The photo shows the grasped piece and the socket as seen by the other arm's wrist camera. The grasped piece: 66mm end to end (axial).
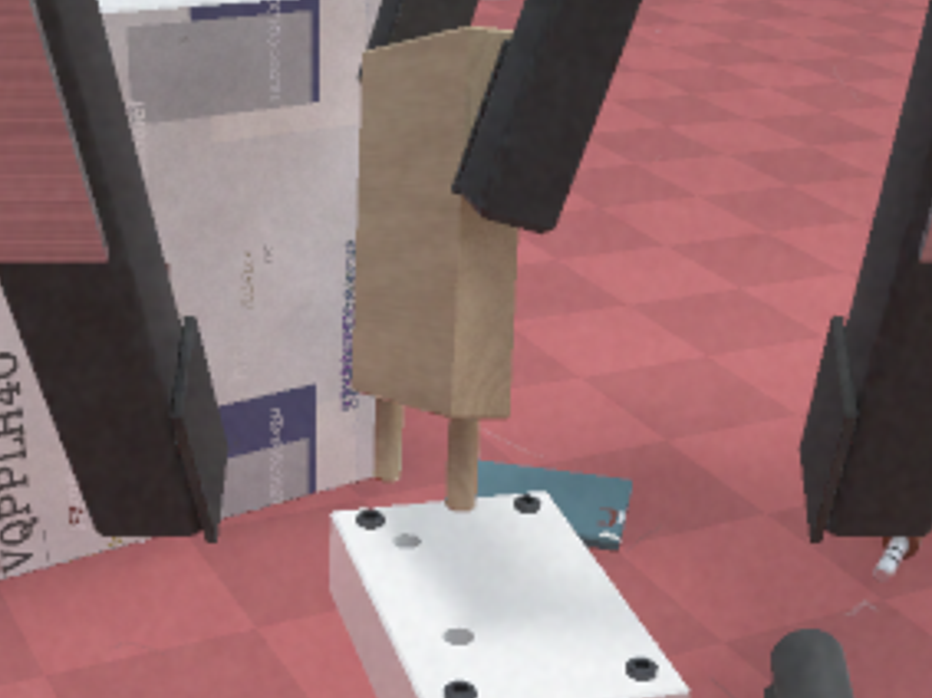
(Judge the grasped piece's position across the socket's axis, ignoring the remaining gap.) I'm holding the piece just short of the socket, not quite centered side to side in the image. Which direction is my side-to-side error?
Leftward.
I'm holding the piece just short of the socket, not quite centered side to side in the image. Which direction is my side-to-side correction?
Rightward.
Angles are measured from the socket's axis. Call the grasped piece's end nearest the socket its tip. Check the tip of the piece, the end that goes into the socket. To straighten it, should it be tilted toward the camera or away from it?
Away from it
